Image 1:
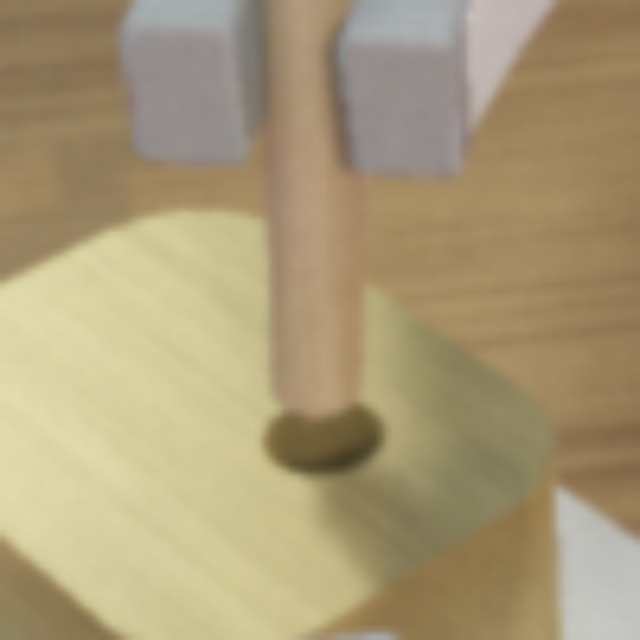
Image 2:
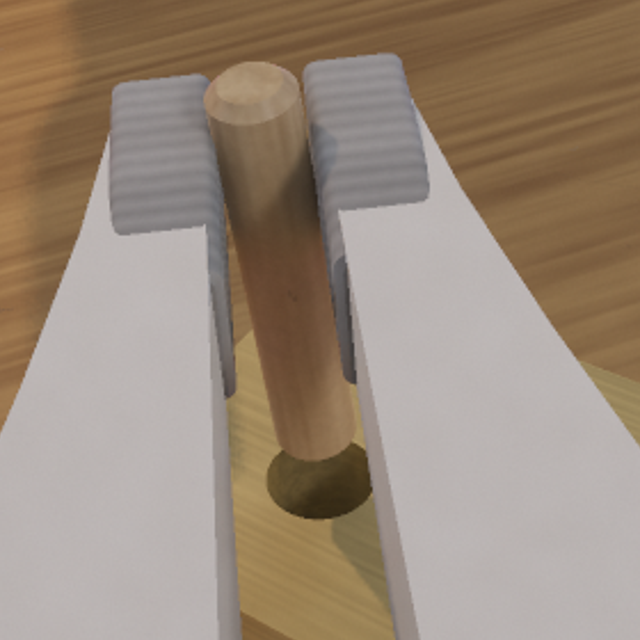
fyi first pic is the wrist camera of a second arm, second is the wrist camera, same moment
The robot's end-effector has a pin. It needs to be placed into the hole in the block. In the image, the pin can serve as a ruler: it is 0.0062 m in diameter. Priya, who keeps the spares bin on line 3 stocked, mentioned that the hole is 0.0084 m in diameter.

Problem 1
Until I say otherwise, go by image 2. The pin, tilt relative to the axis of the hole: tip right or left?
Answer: right
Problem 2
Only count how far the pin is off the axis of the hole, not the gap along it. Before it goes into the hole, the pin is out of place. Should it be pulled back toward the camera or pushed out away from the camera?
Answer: Pulled back
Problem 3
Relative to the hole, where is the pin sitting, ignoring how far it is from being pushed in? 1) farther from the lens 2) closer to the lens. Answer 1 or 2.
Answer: 1
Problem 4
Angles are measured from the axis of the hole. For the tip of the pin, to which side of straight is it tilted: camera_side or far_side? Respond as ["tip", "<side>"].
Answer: ["tip", "far_side"]
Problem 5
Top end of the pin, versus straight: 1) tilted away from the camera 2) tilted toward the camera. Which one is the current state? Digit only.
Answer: 2
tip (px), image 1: (316, 400)
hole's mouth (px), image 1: (324, 436)
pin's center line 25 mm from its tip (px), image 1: (313, 59)
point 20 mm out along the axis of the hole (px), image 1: (295, 189)
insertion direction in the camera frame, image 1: [0.02, 0.78, 0.63]
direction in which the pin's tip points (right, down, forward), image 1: [-0.05, 0.83, 0.55]
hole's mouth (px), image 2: (321, 476)
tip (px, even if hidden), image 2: (317, 434)
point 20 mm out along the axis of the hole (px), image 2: (299, 266)
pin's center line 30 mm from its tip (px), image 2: (258, 128)
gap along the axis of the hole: 3.6 mm
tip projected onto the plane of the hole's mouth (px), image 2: (320, 470)
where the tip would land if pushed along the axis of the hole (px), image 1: (321, 441)
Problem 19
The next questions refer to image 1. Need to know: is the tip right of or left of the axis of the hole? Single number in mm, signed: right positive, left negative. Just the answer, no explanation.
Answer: -0.2
